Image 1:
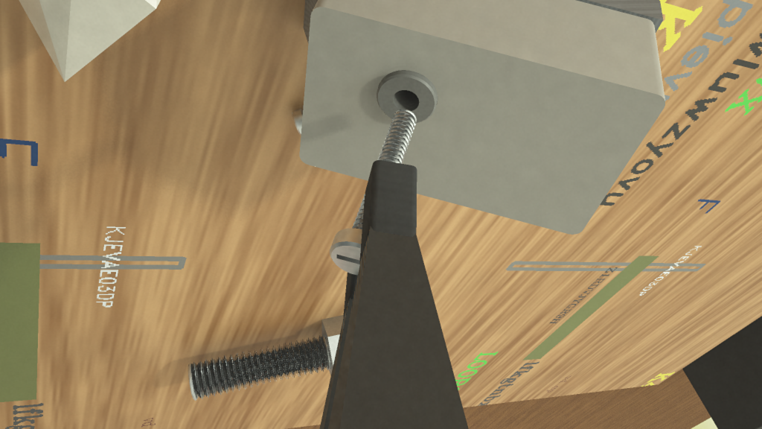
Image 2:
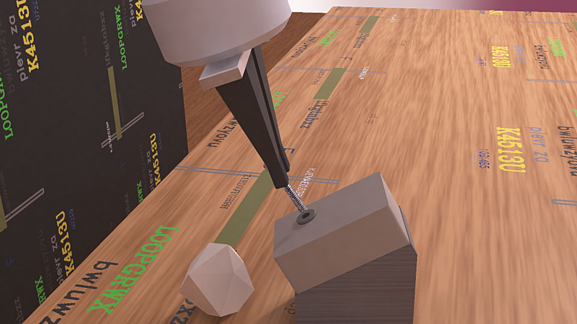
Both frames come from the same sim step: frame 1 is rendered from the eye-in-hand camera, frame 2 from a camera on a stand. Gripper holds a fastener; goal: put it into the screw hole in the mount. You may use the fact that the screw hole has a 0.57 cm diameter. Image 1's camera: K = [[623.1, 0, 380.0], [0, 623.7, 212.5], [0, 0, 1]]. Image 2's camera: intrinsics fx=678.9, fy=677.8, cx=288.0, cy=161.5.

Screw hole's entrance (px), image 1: (406, 100)
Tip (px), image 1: (405, 117)
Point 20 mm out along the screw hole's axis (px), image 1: (387, 165)
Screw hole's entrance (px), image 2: (305, 215)
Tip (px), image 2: (303, 210)
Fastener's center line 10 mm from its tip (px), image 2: (295, 197)
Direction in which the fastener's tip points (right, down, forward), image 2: [0.52, 0.77, 0.38]
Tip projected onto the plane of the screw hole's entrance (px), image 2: (306, 215)
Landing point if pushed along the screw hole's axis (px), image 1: (408, 105)
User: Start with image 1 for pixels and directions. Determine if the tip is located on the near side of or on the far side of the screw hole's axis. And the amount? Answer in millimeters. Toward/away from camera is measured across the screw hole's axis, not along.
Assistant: Far side, 1.0 mm
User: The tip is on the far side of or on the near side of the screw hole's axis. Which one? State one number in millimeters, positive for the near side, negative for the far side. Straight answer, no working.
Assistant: -1.0
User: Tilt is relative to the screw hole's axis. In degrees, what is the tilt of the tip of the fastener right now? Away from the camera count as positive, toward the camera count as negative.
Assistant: -2°
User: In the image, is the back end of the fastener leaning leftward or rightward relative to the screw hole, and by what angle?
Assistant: Leftward, 3°
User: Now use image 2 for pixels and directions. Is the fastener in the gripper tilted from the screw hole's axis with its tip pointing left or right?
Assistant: Right
